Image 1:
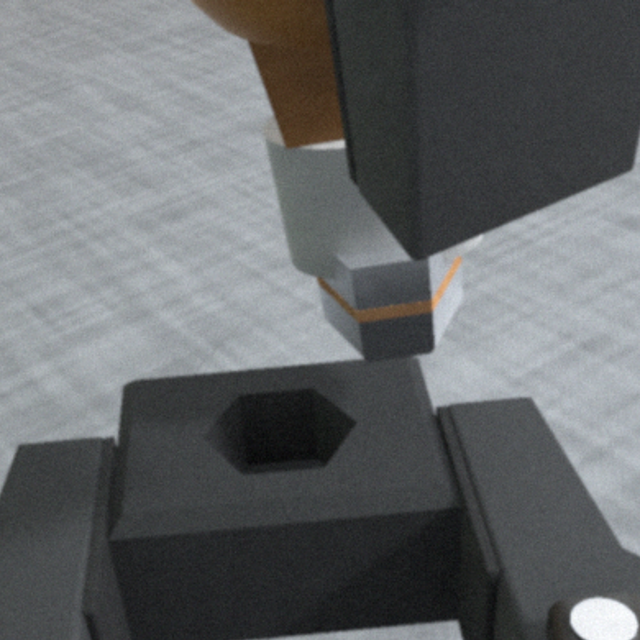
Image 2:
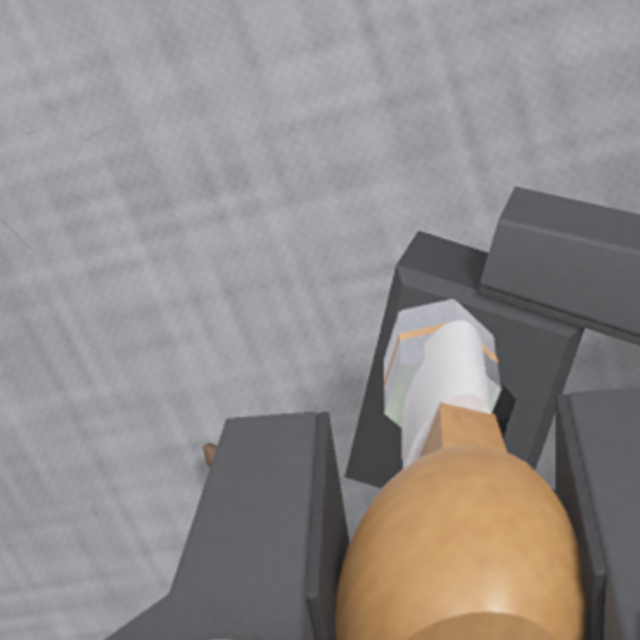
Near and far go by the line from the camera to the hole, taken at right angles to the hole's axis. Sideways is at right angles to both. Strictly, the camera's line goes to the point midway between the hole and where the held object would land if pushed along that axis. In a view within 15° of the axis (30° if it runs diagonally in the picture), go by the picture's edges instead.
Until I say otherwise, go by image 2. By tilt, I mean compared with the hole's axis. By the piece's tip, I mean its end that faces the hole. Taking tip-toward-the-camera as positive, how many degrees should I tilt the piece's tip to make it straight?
-5 degrees
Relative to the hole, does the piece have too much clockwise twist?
Yes.
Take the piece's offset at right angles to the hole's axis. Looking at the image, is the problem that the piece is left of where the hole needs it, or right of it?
It's left of it.
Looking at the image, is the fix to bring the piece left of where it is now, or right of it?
The fix is to bring it right.
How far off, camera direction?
11.1 mm too close to the camera.
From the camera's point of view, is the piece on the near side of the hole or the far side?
The near side.
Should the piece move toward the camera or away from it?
away
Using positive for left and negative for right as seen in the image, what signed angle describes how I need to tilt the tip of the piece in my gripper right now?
-15°
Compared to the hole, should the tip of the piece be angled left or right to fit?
Right.
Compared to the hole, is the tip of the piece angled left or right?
Left.
